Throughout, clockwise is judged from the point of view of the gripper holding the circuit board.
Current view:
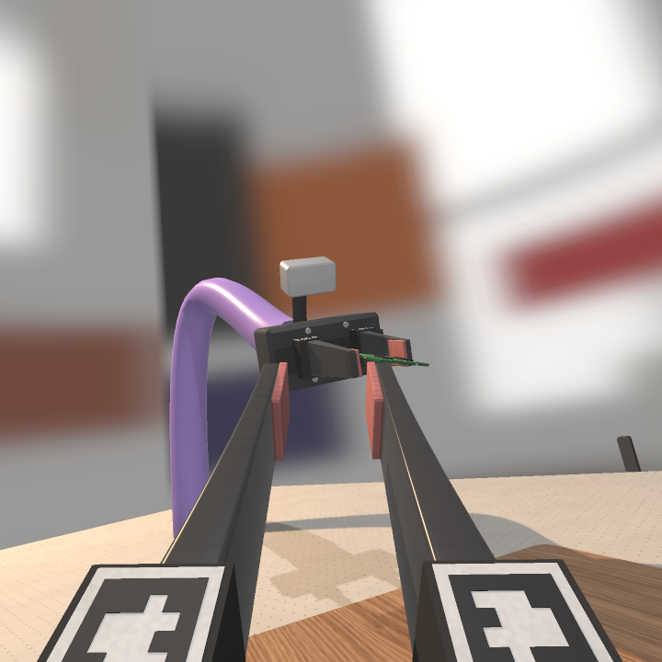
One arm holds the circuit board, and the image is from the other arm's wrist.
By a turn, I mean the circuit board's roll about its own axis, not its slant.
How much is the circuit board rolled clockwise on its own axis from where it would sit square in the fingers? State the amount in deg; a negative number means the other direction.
-15

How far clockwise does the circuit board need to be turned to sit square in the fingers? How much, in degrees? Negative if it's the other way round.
15
